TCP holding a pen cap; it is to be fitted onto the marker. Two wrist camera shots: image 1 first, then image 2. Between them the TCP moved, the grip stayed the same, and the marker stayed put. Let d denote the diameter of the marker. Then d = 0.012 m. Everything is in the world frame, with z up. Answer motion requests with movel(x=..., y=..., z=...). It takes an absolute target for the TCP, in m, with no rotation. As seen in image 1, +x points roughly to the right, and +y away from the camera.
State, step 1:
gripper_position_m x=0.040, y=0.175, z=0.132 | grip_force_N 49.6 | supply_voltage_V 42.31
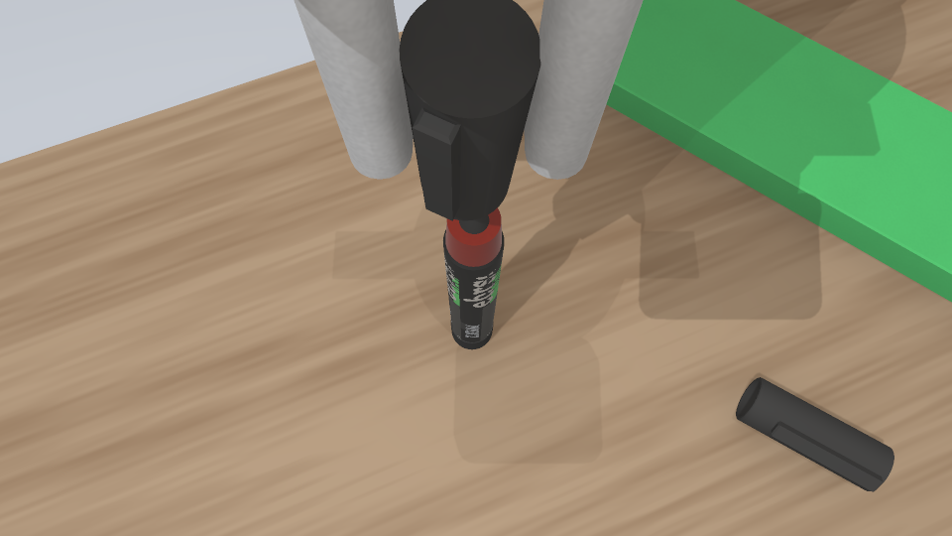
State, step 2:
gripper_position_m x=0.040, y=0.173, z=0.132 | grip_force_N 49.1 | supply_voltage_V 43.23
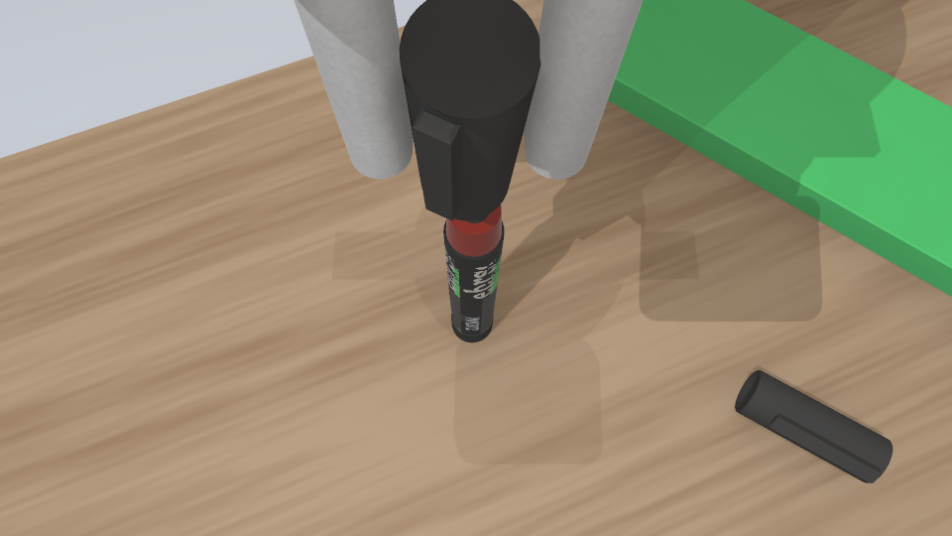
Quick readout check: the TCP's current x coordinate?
0.040 m
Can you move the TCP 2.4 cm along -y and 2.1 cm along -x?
movel(x=0.019, y=0.149, z=0.132)
